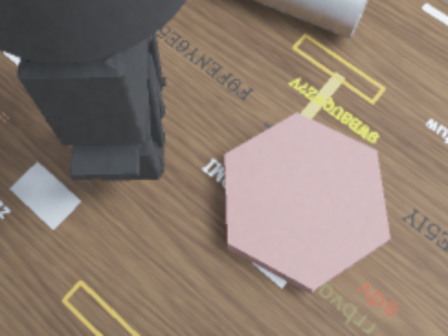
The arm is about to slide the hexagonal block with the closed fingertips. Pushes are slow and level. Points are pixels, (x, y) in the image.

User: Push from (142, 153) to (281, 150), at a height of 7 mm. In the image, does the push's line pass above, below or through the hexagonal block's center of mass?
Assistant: Above it

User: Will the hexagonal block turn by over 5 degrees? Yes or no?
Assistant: Yes
